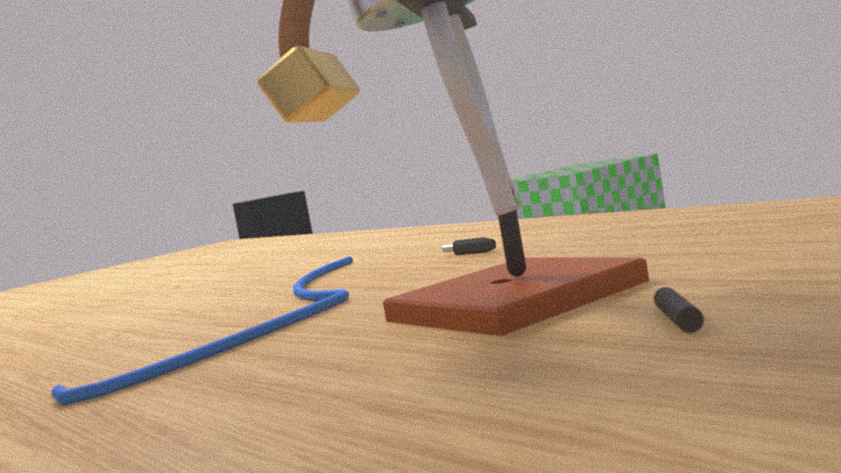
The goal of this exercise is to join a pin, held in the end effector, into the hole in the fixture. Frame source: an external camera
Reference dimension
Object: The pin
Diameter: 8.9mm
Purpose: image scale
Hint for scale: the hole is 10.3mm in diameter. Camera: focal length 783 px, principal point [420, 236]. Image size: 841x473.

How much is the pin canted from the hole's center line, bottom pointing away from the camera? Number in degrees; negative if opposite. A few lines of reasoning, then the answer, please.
If it were straight, the pin would be seen about 80° from end-on
It's seen about 80° from end-on
Its upper end leans 80 - 80 = 0°
=> 0
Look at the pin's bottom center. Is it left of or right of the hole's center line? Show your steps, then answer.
Bottom at [518, 276], hole at [501, 281]
Gap along the axis ≈ 0.6 mm
Pushed straight in, it lands at [518, 277]
Its miss has a component of 17.1 px right
Scale that way ≈ 2.23 px/mm
Offset = 17.1 / 2.23 = 7.7 mm
=> Right
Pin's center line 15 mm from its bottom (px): [512, 243]
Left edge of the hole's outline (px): [490, 282]
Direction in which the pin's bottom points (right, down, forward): [0.18, 0.98, 0.10]
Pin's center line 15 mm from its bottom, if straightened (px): [512, 243]
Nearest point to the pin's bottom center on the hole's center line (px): [501, 279]
